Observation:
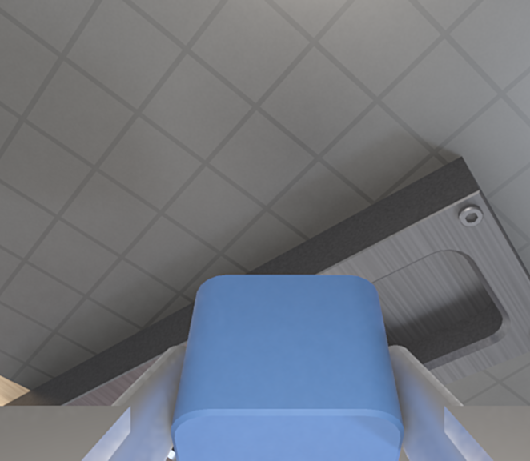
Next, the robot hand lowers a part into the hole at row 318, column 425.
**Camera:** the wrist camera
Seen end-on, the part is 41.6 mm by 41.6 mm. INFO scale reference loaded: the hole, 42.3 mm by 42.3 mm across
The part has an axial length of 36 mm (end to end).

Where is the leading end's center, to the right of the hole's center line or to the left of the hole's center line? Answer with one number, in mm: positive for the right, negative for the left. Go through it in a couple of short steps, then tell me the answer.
Leading end at (287, 336), hole at (425, 318)
Gap along the axis ≈ 37.8 mm
Pushed straight in, it lands at (290, 245)
Its miss has a component of 123.8 px to the left
Scale that way ≈ 3.21 px/mm
Offset = 123.8 / 3.21 = 38.6 mm
So: -38.6
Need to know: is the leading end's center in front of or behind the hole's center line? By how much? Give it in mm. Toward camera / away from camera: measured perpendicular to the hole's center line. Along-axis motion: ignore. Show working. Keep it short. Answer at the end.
Leading end at (287, 336), hole at (425, 318)
Gap along the axis ≈ 37.8 mm
Pushed straight in, it lands at (290, 245)
Its miss has a component of 88.0 px toward the viewer
Scale that way ≈ 2.44 px/mm
Offset = 88.0 / 2.44 = 36.1 mm
So: 36.1 mm in front
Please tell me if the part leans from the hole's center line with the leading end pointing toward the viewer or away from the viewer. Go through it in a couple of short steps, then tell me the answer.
Leading end at (287, 336)
30 mm back along its center line: (287, 449)
If it were straight, that would be at (283, 446)
The difference has a component of 4.3 px away from the viewer
At about 3.12 px/mm, that's 4.3 / 3.12 = 1.4 mm
Its rear end leans asin(1.4 / 30) = 3° that way, so its leading end points toward the viewer
So: Toward
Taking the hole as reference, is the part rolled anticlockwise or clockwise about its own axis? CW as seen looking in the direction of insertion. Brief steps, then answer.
Across its leading end, its midline runs from (205, 336) to (369, 336)
Matched to the hole, that would run from (223, 367) to (358, 302)
So it's rolled about 35° clockwise
So: Clockwise
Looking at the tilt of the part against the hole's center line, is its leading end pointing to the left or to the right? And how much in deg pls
1° left
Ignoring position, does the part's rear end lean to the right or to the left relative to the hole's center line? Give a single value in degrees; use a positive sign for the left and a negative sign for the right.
-1
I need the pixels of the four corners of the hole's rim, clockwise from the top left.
(336, 305), (457, 246), (512, 332), (398, 378)
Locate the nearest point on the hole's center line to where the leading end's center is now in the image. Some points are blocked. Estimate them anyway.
(450, 415)
